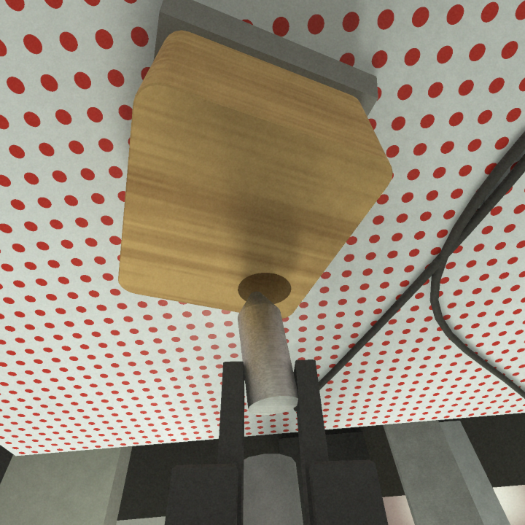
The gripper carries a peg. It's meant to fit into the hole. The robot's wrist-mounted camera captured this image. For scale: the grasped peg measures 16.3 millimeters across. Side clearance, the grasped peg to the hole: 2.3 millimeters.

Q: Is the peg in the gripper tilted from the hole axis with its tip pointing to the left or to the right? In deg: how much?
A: Left, 7 deg

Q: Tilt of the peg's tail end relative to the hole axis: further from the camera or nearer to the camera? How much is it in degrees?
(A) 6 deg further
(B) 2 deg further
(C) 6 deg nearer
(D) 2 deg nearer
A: B

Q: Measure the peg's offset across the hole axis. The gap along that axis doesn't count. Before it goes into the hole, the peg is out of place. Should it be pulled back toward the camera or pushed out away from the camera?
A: Pulled back

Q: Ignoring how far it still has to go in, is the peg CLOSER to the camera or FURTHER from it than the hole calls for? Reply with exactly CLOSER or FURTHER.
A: FURTHER

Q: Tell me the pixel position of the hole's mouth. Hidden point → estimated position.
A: [264, 290]

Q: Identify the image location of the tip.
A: [255, 294]

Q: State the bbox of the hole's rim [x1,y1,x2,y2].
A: [237, 272, 291, 305]

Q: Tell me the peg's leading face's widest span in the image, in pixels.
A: 11 px

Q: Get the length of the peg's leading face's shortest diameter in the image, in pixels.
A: 6 px

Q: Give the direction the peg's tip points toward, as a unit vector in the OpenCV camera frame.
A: [-0.15, -0.75, 0.64]

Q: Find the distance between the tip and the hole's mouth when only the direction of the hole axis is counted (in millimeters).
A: 0.4 mm

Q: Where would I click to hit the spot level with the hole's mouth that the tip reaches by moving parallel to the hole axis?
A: [255, 293]
